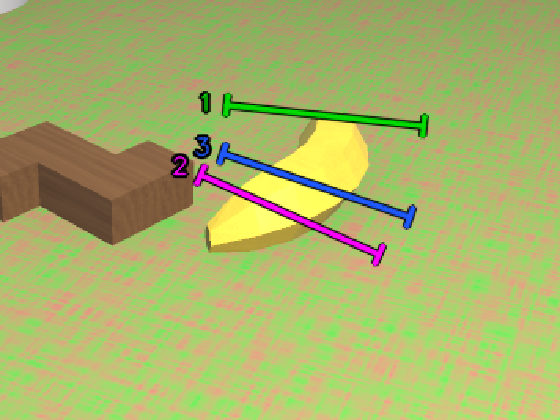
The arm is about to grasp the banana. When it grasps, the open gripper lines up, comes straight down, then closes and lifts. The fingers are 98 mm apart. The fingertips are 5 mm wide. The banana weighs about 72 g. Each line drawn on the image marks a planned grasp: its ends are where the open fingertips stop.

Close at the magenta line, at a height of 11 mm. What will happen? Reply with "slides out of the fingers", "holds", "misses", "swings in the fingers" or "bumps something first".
holds
